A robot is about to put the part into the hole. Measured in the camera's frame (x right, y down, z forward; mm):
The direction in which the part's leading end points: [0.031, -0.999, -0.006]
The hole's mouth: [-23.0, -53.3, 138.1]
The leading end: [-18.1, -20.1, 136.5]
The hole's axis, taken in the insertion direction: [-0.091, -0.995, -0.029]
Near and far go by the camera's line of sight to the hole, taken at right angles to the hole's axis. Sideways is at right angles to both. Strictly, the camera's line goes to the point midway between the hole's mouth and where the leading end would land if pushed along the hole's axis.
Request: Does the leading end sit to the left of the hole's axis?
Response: No

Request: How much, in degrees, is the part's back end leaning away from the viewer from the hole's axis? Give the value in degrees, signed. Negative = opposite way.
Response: -0.4

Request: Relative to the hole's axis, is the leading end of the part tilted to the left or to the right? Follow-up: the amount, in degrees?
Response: Right, 7.1°

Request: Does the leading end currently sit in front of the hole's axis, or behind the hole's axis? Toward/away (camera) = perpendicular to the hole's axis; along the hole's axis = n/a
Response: In front
